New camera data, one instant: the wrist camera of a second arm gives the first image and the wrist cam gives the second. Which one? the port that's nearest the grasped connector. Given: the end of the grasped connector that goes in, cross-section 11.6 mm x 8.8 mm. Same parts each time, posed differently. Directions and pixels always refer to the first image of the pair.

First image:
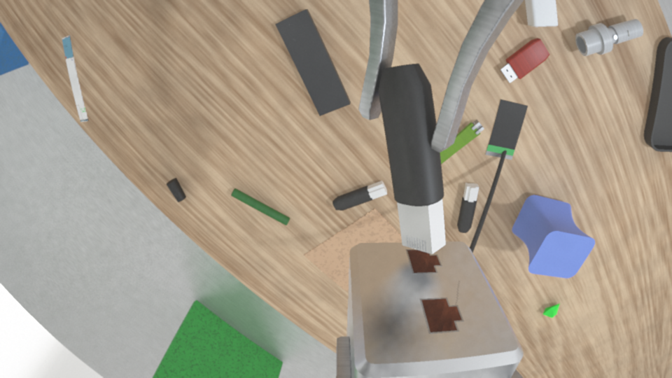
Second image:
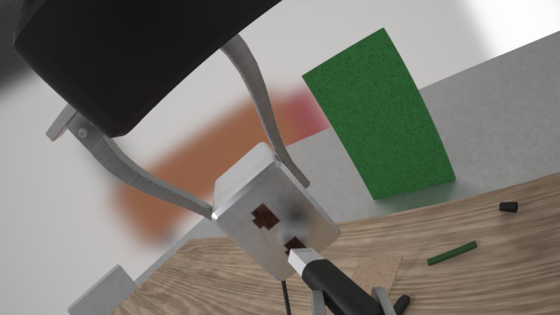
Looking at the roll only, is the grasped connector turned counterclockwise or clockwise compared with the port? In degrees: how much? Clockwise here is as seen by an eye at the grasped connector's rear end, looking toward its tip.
Counterclockwise, 39 degrees
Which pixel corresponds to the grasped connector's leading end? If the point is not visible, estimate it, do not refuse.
[423, 245]

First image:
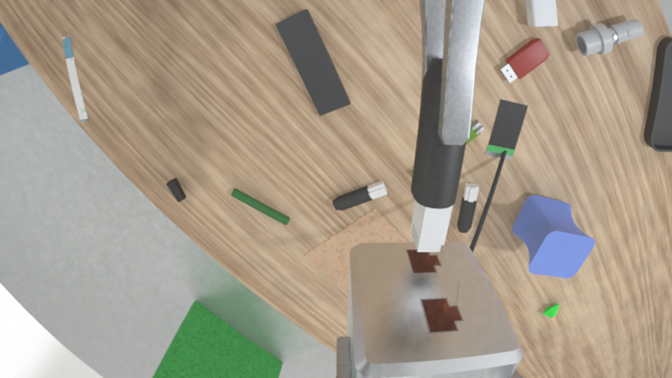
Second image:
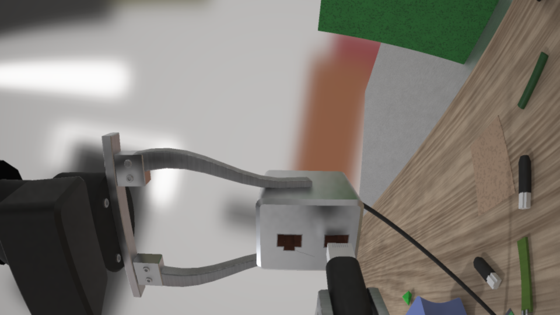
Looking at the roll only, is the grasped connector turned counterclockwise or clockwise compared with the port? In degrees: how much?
0 degrees
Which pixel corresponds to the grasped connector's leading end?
[424, 240]

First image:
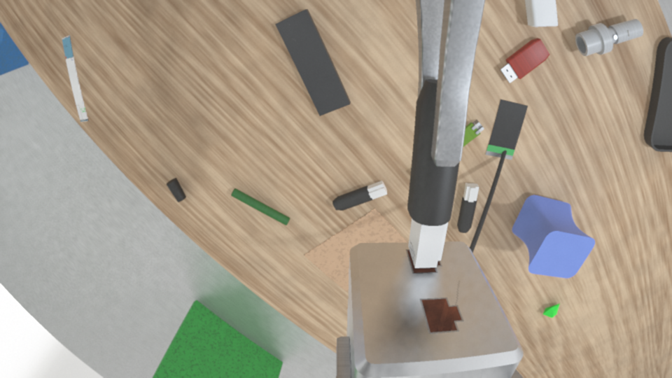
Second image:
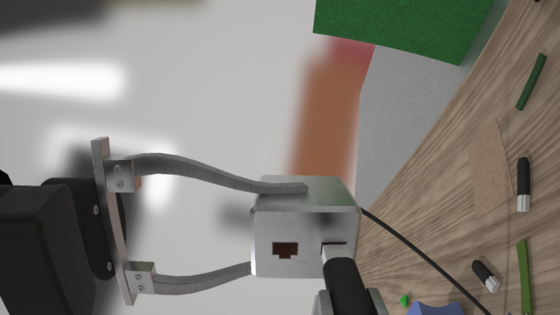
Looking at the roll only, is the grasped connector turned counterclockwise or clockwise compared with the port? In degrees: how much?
0 degrees
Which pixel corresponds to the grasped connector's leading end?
[421, 256]

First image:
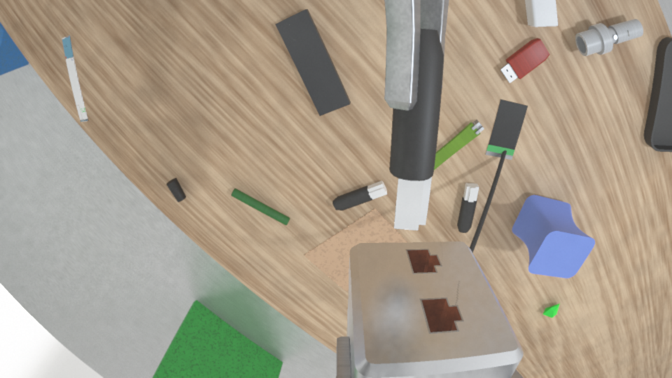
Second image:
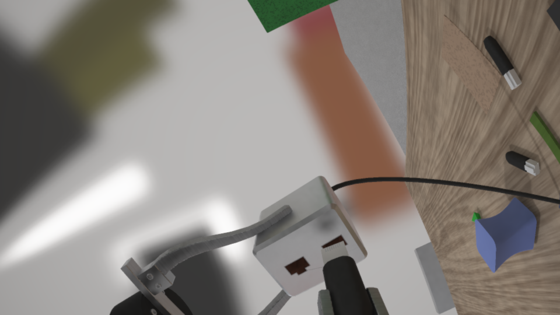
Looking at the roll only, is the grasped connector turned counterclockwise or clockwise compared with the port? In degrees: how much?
Clockwise, 10 degrees
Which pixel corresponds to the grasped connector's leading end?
[406, 219]

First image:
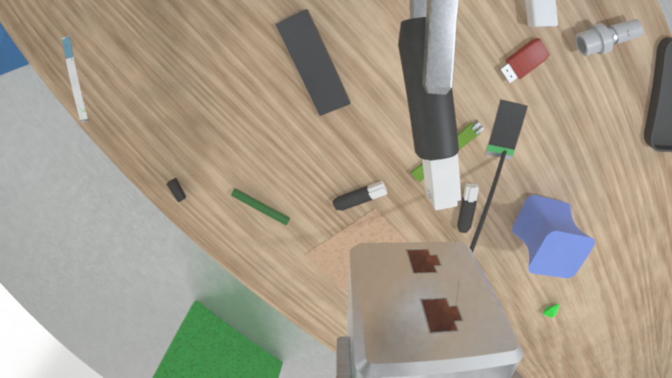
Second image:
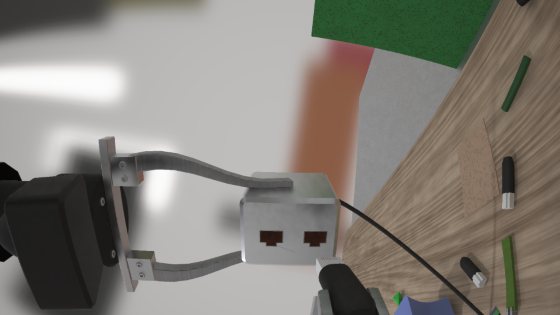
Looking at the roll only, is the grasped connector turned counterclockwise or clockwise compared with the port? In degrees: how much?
0 degrees
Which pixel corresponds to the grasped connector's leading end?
[441, 200]

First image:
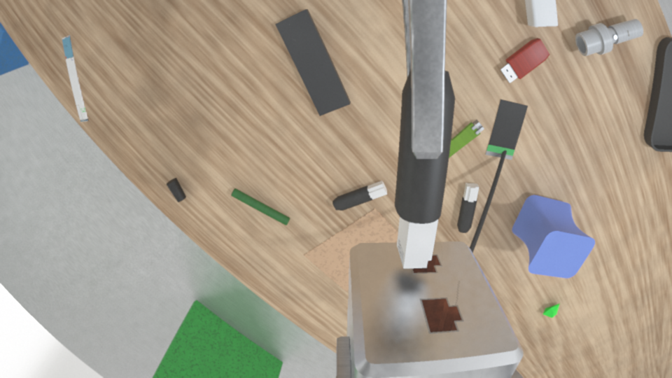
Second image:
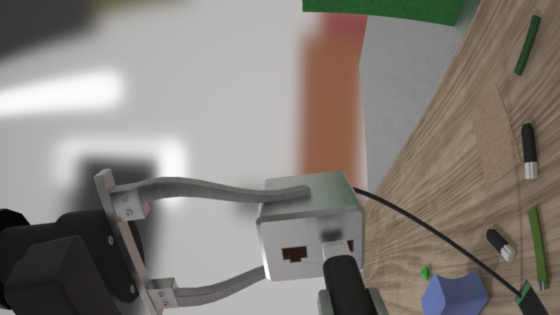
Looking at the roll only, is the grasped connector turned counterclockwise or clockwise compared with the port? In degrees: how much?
Counterclockwise, 1 degree
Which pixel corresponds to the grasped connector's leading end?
[410, 256]
